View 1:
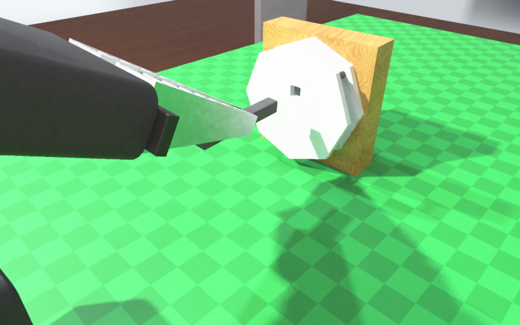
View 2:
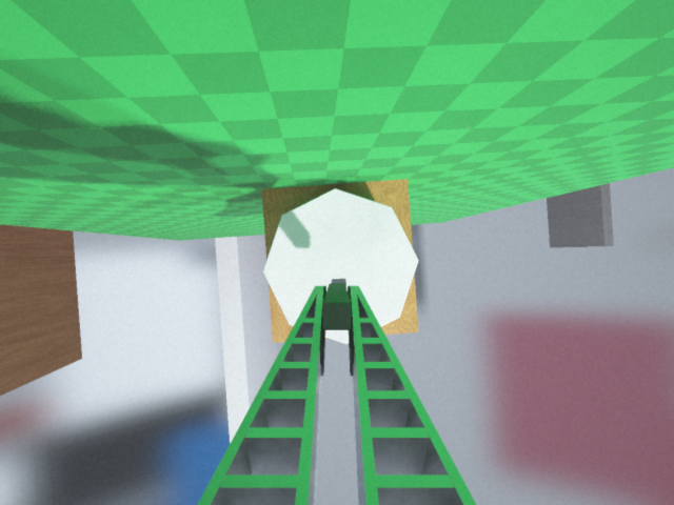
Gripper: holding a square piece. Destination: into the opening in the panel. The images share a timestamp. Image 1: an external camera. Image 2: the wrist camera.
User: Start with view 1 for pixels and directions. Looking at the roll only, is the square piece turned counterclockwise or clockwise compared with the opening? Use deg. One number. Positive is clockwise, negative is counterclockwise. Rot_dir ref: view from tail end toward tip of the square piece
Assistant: 4
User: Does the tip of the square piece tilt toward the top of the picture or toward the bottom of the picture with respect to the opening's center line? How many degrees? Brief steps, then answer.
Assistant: Tip at (272, 104)
20 mm back along its center line: (253, 114)
If it were straight, that would be at (253, 114)
The difference has a component of 0.0 px toward the top of the picture
At about 1.51 px/mm, that's 0.0 / 1.51 = 0.0 mm
Its tail end leans asin(0.0 / 20) = 0° that way
Answer: 0°
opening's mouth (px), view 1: (295, 92)
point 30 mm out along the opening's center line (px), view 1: (269, 104)
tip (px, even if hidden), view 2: (337, 291)
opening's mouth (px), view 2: (338, 286)
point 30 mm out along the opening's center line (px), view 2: (339, 292)
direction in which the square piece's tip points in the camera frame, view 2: [0.00, 0.00, 1.00]
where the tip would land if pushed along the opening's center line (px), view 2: (337, 286)
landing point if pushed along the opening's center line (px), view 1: (296, 92)
